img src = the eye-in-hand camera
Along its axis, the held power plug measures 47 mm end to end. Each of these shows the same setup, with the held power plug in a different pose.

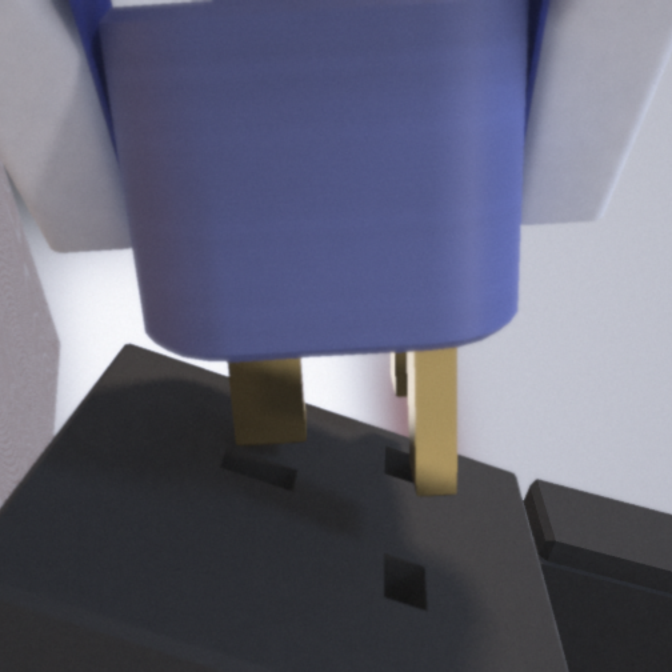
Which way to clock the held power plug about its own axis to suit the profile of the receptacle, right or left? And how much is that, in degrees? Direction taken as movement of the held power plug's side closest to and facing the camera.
5 deg left
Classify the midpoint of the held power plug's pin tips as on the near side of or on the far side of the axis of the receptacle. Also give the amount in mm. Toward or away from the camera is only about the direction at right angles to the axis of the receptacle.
5.2 mm to the far side
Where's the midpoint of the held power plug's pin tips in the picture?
x=337, y=434
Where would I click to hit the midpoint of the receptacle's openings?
x=323, y=490
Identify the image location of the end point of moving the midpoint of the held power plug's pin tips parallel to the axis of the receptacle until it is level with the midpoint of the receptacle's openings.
x=325, y=464
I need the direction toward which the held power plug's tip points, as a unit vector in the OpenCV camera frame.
[0.06, 0.92, 0.38]

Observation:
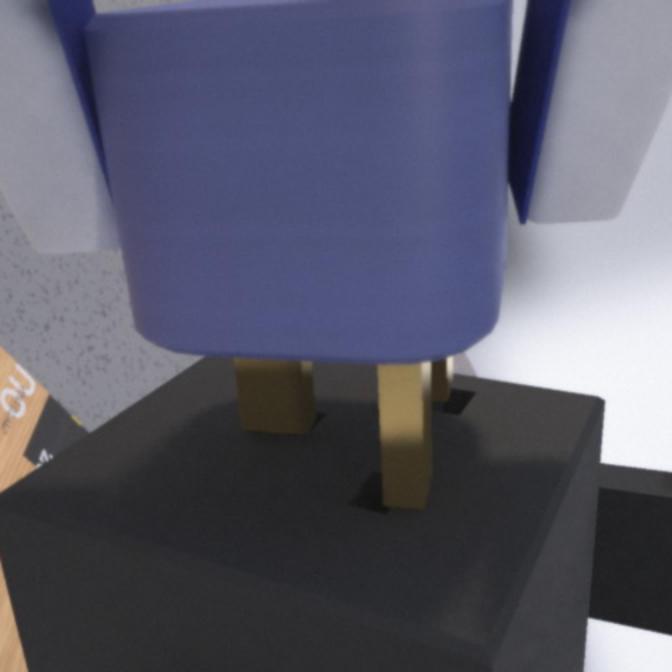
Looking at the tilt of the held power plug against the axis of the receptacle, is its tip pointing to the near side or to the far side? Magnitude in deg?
2 deg to the far side
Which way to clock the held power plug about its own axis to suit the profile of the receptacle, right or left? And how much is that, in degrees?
14 deg left
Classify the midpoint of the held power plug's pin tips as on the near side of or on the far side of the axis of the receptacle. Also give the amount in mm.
2.0 mm to the near side
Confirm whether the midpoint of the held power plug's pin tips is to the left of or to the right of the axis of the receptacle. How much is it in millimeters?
0.3 mm left
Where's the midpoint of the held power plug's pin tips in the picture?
x=341, y=431
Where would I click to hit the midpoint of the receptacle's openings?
x=343, y=426
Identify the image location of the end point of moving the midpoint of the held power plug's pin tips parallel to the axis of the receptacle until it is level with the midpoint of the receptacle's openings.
x=341, y=435
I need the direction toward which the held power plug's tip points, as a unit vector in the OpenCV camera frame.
[0.07, 0.91, 0.40]

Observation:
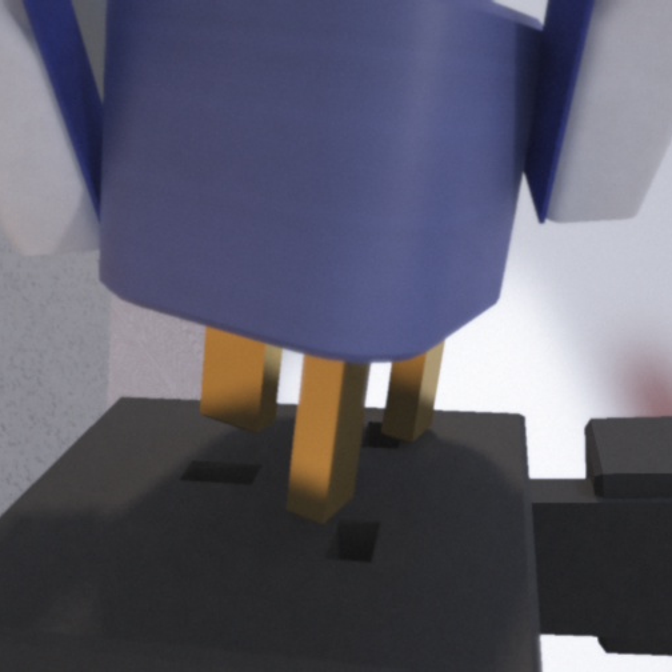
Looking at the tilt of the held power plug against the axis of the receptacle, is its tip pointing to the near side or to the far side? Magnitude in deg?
1 deg to the near side
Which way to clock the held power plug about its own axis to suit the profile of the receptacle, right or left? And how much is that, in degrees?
17 deg right
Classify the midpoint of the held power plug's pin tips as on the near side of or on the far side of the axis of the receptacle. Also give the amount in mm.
2.9 mm to the far side
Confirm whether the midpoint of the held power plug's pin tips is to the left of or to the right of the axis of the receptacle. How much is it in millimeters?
1.1 mm right
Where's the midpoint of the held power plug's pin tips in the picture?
x=292, y=439
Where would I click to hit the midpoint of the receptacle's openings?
x=285, y=476
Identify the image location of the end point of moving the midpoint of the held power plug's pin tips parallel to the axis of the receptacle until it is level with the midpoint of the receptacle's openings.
x=293, y=462
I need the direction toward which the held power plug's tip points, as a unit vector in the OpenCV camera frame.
[-0.11, 0.94, 0.31]

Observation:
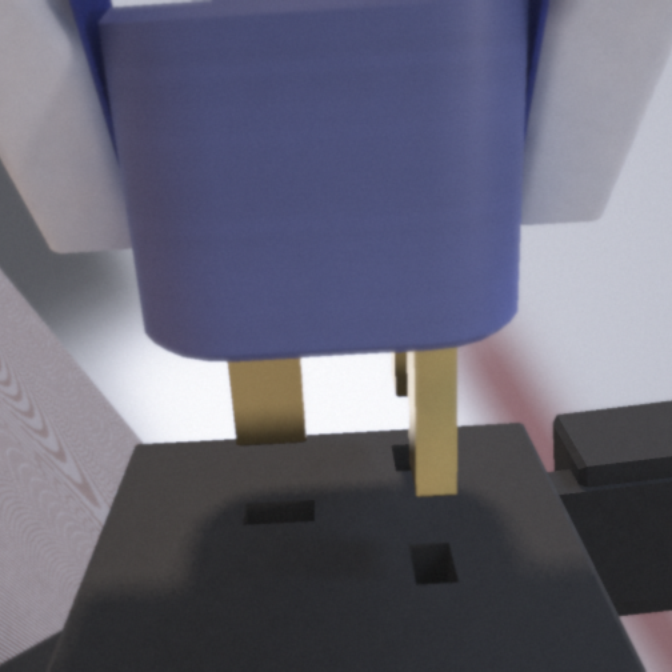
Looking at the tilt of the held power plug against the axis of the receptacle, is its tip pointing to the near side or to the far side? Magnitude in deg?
0 deg
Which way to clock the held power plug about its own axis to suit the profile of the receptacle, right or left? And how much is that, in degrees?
0 deg
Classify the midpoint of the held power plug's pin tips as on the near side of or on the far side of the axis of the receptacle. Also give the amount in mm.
0.0 mm
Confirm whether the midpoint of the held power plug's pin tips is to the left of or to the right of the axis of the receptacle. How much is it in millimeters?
0.0 mm
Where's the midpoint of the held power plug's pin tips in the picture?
x=337, y=434
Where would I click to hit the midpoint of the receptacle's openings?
x=341, y=508
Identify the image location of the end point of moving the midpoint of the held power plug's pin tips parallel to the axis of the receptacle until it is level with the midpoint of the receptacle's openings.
x=341, y=508
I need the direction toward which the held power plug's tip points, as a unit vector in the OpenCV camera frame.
[0.06, 0.92, 0.38]

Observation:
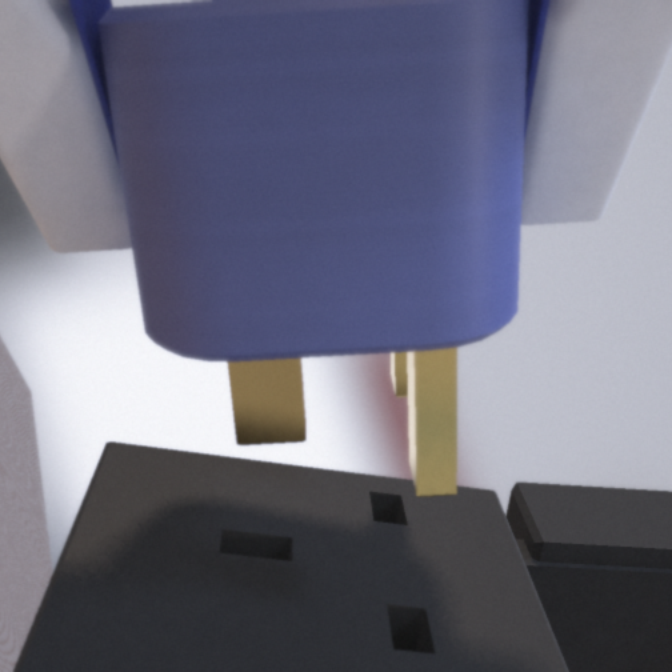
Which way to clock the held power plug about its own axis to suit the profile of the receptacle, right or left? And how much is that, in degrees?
1 deg right
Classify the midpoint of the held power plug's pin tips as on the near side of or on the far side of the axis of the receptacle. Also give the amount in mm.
3.3 mm to the far side
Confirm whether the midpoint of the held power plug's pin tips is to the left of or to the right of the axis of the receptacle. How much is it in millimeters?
0.8 mm left
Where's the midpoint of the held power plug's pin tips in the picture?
x=337, y=434
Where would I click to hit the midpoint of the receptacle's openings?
x=319, y=552
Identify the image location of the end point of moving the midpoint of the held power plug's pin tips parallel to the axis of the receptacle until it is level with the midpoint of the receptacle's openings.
x=316, y=534
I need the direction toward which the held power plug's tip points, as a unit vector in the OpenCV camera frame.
[0.06, 0.92, 0.38]

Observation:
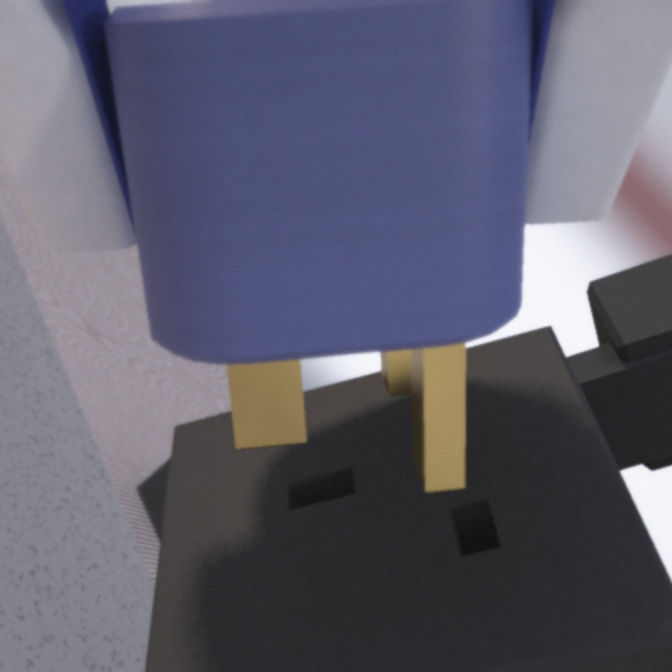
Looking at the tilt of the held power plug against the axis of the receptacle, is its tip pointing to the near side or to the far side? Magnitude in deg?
13 deg to the near side
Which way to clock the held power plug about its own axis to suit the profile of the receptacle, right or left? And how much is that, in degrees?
5 deg left
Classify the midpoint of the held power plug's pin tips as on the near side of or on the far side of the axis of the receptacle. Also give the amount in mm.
0.1 mm to the near side
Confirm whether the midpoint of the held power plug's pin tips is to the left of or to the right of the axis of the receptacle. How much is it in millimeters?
3.1 mm left
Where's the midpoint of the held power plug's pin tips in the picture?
x=335, y=434
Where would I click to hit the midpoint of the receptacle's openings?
x=379, y=473
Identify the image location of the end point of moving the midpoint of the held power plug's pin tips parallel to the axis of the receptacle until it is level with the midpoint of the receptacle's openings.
x=356, y=483
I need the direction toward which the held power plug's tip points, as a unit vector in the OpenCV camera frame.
[0.06, 0.92, 0.38]

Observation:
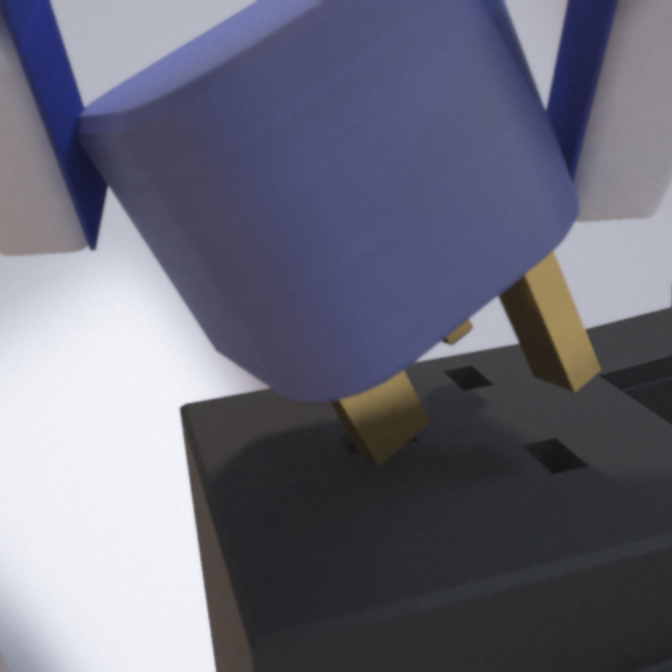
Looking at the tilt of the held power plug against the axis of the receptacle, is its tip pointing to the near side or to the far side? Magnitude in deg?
9 deg to the far side
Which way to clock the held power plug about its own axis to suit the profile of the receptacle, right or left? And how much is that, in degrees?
12 deg left
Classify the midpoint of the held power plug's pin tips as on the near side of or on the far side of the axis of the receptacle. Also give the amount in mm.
2.2 mm to the near side
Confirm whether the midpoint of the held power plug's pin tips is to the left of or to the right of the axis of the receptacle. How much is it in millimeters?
1.0 mm right
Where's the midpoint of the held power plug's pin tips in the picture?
x=445, y=401
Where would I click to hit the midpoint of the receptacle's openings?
x=436, y=426
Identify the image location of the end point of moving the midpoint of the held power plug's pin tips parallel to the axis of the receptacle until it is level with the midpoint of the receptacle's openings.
x=445, y=436
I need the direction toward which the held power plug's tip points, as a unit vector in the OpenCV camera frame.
[0.45, 0.79, 0.42]

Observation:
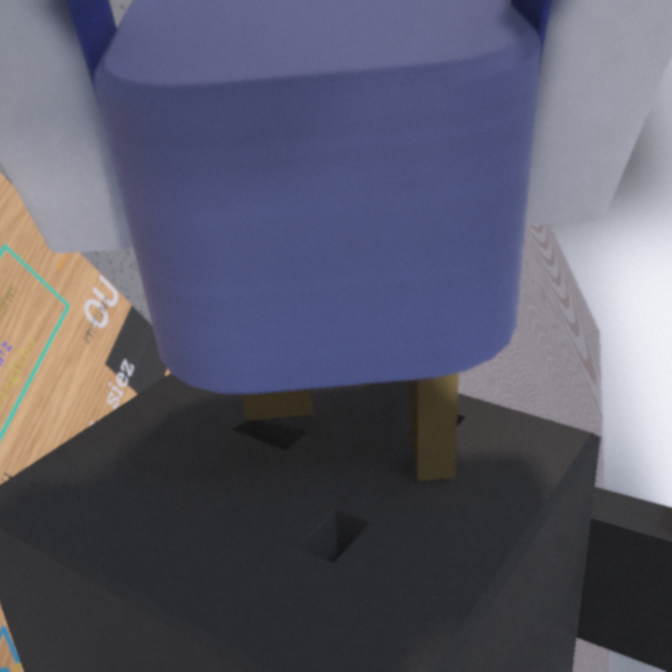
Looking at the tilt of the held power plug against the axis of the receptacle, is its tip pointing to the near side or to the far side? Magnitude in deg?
8 deg to the far side
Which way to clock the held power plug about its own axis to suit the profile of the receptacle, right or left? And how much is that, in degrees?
38 deg left
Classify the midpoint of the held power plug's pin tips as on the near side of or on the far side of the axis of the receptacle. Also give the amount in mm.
6.3 mm to the far side
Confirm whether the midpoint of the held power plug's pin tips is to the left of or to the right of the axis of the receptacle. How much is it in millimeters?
2.8 mm right
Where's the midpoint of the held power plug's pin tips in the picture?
x=340, y=403
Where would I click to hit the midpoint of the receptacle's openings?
x=319, y=449
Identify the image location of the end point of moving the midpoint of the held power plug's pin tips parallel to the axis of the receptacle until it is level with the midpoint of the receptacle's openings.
x=341, y=417
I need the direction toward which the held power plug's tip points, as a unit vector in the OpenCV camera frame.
[0.07, 0.80, 0.60]
